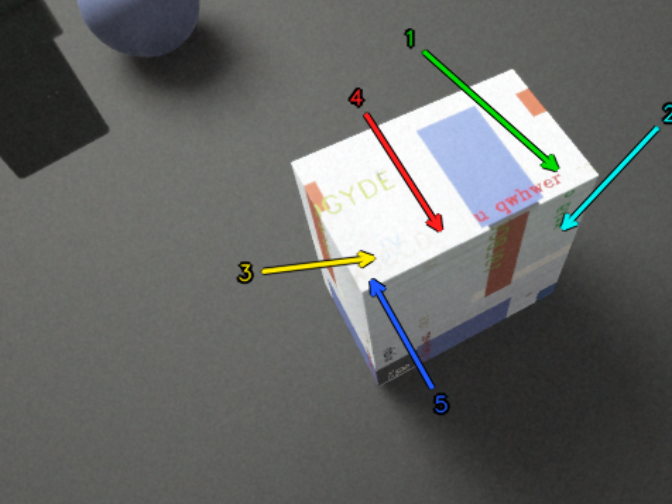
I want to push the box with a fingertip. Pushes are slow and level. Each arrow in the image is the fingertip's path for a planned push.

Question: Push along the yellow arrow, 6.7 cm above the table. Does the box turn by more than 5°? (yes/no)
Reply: yes
